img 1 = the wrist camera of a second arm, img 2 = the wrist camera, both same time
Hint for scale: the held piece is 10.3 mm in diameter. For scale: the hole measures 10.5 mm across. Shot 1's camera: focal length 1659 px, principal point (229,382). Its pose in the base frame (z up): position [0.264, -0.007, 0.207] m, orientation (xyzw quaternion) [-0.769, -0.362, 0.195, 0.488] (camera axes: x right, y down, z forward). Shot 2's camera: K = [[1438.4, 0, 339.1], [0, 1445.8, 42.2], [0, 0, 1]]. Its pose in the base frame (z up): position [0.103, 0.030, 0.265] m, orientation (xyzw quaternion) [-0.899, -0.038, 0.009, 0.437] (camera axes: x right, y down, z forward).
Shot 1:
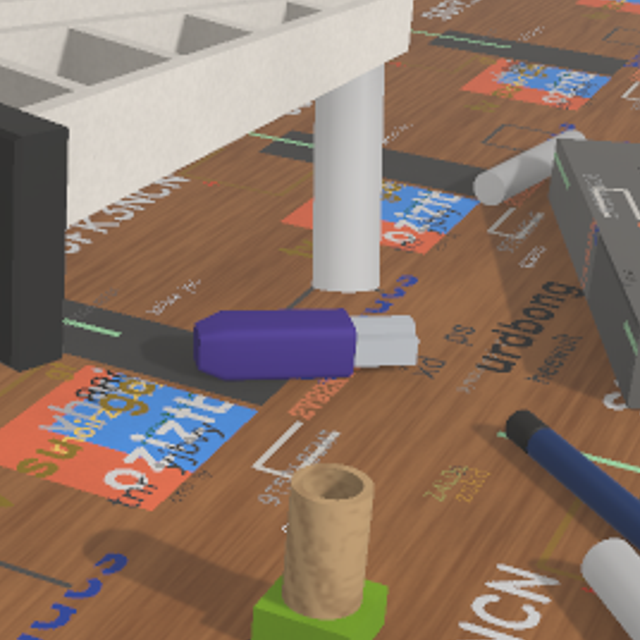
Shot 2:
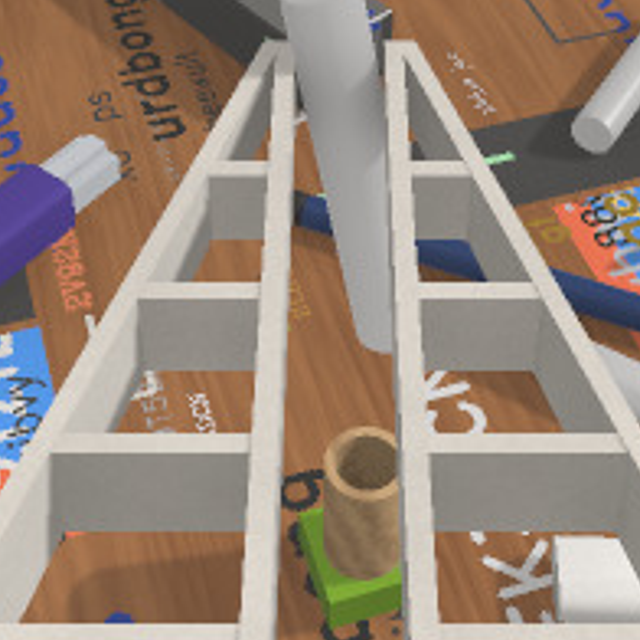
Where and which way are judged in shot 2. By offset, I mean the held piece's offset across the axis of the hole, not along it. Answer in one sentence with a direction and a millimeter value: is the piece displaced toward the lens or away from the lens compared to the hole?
It is displaced 4.2 mm toward the lens.
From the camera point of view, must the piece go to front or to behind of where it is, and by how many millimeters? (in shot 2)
To behind, 4.2 mm
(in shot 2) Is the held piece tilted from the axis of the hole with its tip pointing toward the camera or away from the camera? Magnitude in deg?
toward, 7 degrees
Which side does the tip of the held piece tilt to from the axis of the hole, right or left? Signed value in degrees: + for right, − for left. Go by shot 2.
12
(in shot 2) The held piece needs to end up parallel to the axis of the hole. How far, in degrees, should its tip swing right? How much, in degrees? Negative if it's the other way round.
-12
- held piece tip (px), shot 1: (345,286)
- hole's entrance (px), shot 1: (332,483)
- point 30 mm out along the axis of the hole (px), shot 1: (347,320)
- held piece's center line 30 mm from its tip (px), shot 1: (349,89)
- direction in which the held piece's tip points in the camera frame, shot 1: [0.00, 0.97, 0.23]
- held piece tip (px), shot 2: (392,327)
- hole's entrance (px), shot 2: (367,462)
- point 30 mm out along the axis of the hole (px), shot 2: (373,339)
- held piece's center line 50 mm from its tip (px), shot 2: (327,26)
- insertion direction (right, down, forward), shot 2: [-0.02, 0.79, 0.62]
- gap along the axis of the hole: 37.9 mm
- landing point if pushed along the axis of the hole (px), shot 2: (382,486)
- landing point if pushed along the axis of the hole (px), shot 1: (326,497)
